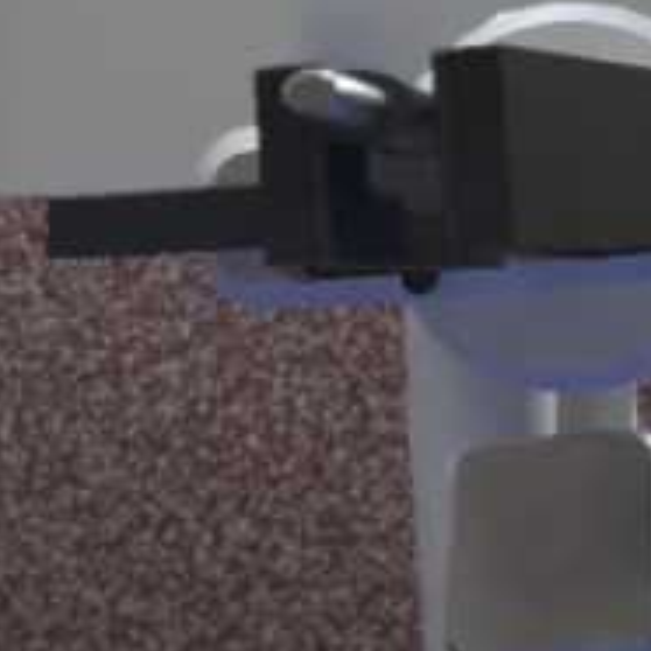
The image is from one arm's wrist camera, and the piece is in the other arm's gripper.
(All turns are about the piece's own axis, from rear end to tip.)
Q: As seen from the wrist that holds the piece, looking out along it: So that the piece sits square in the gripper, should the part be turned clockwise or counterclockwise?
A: Clockwise
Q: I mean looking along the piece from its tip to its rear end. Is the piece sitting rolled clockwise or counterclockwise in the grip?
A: Clockwise
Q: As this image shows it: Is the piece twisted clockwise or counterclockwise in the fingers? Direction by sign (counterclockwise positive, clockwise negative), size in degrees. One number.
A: -6
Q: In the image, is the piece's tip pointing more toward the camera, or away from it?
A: Toward
